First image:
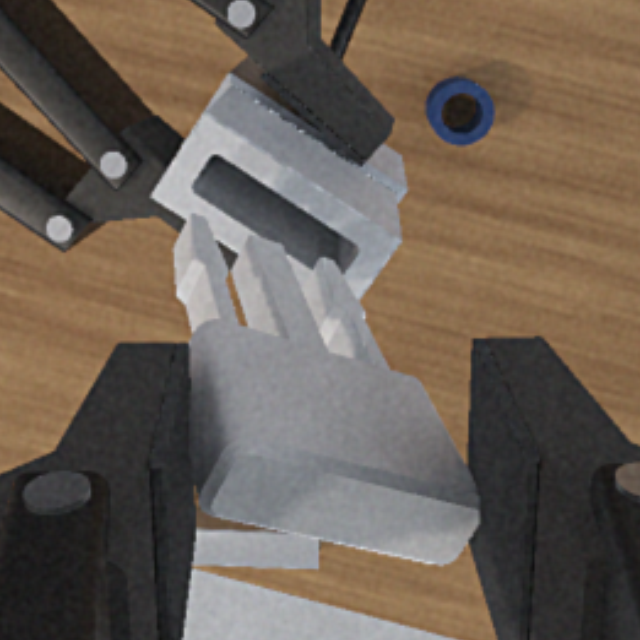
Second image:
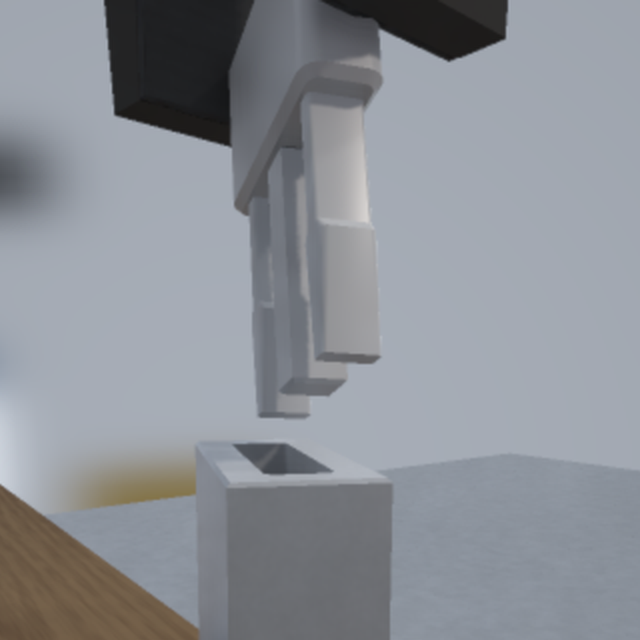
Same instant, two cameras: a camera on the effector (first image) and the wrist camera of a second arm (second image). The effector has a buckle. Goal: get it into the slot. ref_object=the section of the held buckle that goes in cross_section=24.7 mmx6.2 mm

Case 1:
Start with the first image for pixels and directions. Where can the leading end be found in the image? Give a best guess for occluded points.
(255, 256)
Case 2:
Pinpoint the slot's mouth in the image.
(275, 219)
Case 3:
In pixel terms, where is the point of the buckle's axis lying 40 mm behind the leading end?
(329, 450)
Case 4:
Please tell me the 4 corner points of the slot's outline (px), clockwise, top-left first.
(213, 150), (362, 248), (336, 286), (188, 189)
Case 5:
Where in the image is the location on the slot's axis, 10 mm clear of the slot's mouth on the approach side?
(268, 238)
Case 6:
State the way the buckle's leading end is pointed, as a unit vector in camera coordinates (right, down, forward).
[-0.21, -0.41, 0.89]
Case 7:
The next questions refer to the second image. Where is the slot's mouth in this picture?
(276, 456)
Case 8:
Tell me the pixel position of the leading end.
(312, 389)
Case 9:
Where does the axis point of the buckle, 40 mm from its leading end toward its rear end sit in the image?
(294, 63)
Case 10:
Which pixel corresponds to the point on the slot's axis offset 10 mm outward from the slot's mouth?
(276, 362)
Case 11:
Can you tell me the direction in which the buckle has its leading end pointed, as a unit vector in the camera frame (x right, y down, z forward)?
[0.03, 0.98, -0.20]
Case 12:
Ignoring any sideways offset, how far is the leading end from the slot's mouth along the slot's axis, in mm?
7.1 mm
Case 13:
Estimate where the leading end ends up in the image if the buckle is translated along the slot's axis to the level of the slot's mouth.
(312, 455)
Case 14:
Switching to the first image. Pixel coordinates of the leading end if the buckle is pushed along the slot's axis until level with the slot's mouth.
(261, 241)
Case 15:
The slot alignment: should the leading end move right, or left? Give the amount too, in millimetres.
right, 0.9 mm
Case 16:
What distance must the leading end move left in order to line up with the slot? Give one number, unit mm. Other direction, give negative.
-0.9
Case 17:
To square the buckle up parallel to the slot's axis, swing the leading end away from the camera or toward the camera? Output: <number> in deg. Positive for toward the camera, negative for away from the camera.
-7
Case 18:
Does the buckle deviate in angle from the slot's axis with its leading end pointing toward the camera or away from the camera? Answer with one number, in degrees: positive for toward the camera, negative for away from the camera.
7
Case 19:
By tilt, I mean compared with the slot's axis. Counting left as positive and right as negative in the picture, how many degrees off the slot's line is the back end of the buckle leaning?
-20°
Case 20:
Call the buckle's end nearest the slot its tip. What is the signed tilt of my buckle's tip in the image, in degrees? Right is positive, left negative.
-20°
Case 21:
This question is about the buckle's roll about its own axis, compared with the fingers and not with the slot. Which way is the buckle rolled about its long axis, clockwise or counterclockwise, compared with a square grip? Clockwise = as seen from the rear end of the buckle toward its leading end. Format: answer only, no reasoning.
clockwise
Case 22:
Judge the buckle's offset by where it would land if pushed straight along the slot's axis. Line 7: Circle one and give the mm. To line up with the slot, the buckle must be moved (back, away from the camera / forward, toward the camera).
Forward, toward the camera, 3.9 mm
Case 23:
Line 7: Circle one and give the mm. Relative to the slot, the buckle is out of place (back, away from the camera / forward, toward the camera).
Back, away from the camera, 3.9 mm
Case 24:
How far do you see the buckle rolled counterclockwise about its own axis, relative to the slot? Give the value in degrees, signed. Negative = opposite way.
8
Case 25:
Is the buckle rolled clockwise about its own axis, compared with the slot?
no
